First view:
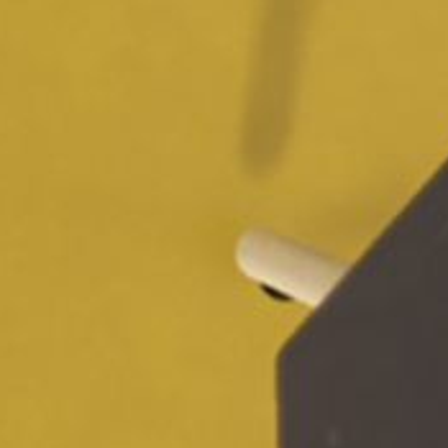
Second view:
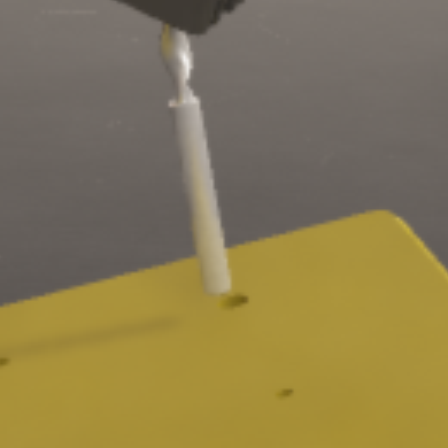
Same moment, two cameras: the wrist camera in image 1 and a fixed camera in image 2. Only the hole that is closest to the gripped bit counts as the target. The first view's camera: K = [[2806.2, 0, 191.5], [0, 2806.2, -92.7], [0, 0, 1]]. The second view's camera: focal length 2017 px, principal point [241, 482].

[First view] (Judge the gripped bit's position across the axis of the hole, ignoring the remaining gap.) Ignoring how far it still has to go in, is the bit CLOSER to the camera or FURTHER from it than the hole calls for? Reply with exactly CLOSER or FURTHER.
CLOSER
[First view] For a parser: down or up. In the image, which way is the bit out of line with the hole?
up
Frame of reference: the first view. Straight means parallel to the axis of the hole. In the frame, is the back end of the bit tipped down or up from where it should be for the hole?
down
